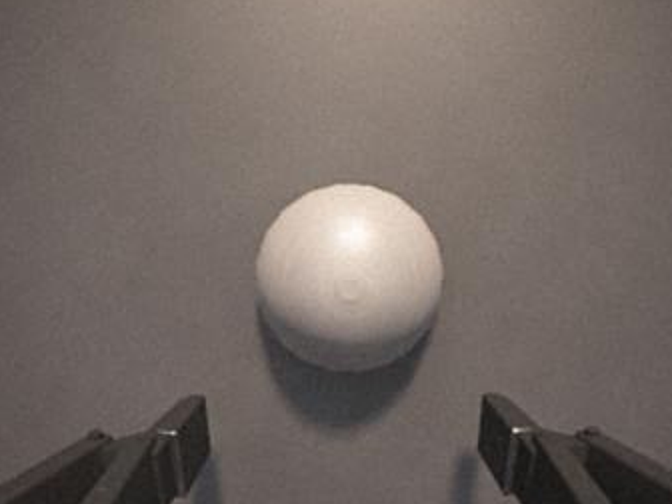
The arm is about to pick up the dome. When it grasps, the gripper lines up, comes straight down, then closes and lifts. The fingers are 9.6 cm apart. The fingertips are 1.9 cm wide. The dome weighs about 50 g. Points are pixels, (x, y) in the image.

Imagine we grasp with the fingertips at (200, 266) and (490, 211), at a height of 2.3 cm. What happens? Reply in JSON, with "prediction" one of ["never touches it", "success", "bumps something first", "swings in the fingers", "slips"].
{"prediction": "slips"}
